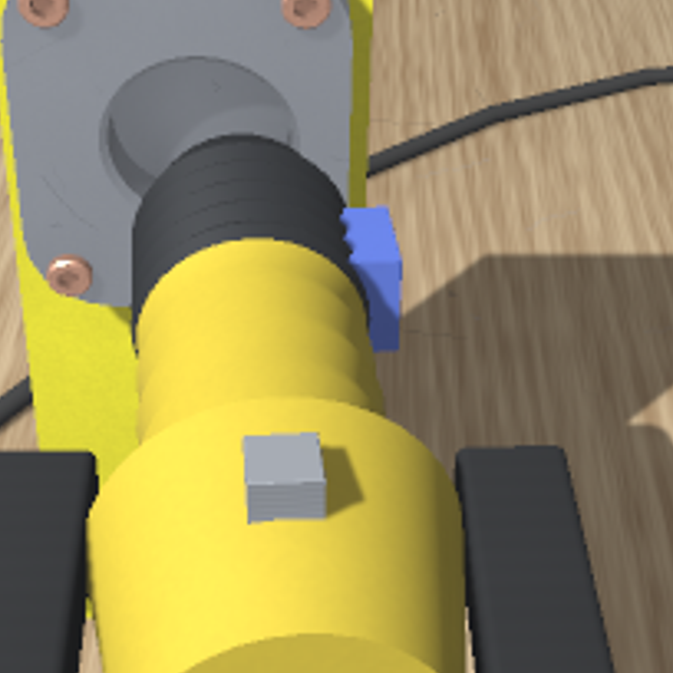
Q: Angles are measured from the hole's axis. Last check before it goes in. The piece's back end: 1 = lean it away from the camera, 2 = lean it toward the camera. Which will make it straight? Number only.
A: 1
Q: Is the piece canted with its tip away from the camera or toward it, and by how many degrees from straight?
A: Tip away from the camera, 4°
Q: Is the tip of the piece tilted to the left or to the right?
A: The tip is tilted to the left.
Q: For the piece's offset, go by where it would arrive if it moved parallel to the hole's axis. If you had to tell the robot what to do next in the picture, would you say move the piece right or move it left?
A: I'd say move it left.
